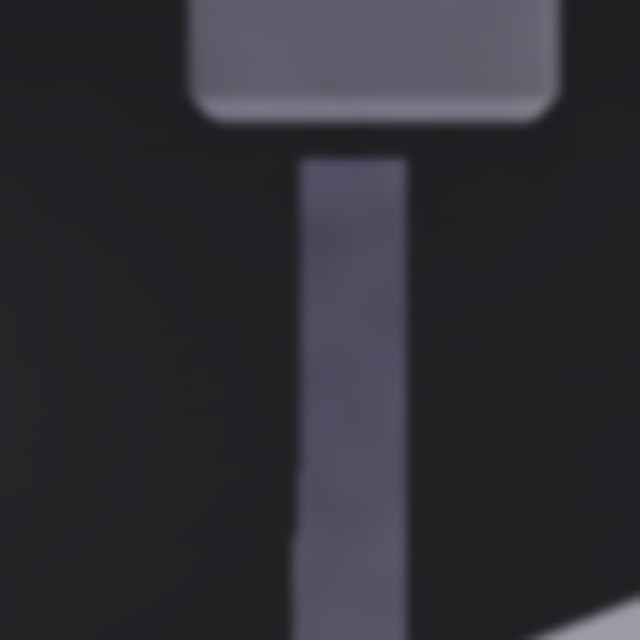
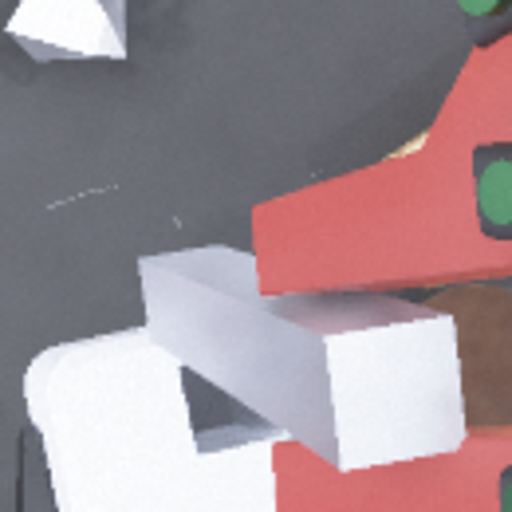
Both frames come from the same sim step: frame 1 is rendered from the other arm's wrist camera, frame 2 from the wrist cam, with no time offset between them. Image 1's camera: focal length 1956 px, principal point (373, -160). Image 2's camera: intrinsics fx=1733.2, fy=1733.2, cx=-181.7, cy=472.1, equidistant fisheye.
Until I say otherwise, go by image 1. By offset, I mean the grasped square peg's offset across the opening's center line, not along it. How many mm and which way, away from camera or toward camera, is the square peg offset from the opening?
14.4 mm away from the camera.

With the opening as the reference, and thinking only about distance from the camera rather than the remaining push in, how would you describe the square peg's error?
Further from the camera than the target

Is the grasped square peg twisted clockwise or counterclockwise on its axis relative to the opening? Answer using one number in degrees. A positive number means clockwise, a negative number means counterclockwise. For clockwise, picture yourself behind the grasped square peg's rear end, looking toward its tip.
3

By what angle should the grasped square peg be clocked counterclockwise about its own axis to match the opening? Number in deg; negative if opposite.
3

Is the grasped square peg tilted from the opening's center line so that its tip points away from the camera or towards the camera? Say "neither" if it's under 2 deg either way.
away

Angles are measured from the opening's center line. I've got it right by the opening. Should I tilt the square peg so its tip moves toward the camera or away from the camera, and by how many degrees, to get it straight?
Tip toward the camera, 7°

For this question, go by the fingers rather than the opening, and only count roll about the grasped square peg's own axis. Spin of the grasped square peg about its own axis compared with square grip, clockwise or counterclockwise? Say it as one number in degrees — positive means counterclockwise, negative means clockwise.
5

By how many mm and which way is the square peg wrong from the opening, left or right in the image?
4.3 mm right

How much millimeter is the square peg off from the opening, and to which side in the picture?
4.3 mm to the right
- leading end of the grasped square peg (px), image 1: (351, 161)
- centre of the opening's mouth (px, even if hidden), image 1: (307, 105)
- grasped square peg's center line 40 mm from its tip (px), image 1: (349, 576)
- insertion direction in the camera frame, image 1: [0.00, -1.00, 0.04]
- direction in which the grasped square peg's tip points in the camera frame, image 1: [0.00, -0.99, 0.16]
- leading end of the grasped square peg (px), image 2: (184, 293)
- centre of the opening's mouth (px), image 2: (231, 401)
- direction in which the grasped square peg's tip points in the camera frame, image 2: [0.02, -0.19, 0.98]
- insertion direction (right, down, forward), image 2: [0.05, -0.07, 1.00]
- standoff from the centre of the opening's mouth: 6.9 mm
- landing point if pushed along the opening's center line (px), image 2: (175, 294)
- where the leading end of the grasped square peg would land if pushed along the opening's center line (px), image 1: (351, 91)
